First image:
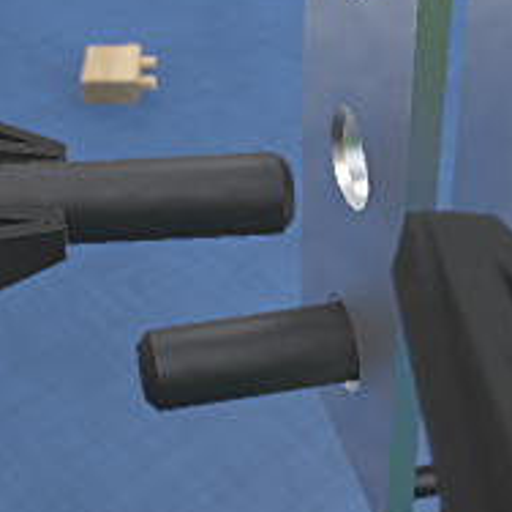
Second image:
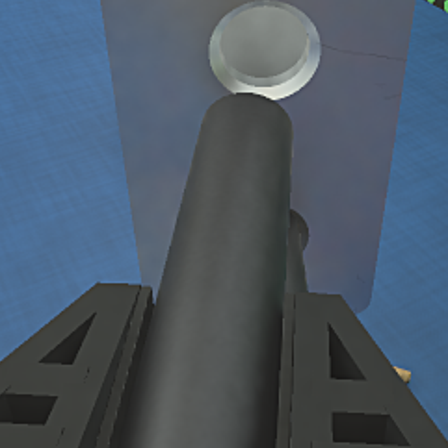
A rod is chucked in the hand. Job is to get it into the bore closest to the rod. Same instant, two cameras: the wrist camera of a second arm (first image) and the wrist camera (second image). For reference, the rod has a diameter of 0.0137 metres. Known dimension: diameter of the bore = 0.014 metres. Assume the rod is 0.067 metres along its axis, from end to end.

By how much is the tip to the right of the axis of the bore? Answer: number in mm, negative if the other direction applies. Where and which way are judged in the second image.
-3.6
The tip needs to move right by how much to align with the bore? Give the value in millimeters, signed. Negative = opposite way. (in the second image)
+3.6
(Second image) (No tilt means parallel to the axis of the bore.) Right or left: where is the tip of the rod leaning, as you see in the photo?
right
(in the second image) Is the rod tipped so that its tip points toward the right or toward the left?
Its tip points toward the right.
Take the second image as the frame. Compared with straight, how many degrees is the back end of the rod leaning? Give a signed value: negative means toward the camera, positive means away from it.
-2°
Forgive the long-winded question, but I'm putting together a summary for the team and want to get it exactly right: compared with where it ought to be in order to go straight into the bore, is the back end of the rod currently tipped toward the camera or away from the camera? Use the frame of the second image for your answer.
Toward
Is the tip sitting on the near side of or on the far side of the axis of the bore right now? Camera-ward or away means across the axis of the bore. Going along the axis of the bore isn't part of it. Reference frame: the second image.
Far side
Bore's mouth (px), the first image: (348, 157)
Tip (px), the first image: (289, 192)
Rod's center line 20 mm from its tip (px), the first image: (170, 198)
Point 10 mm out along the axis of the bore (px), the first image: (289, 165)
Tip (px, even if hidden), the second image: (248, 125)
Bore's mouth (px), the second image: (265, 53)
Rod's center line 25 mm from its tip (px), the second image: (231, 236)
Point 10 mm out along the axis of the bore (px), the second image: (269, 85)
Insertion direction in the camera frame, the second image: [-0.06, -0.61, 0.79]
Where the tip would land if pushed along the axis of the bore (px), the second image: (245, 94)
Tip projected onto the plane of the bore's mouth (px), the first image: (341, 184)
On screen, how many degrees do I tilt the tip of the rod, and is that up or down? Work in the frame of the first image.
5°, up
